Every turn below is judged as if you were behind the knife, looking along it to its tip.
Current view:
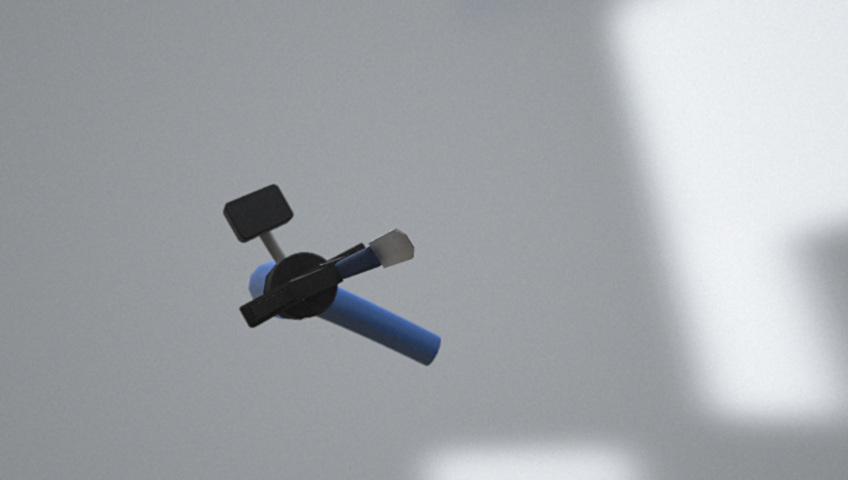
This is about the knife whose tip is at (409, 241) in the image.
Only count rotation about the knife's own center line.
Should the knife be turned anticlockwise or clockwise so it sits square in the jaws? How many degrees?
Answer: anticlockwise, 4°

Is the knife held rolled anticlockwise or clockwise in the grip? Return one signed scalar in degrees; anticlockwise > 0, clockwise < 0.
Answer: -4
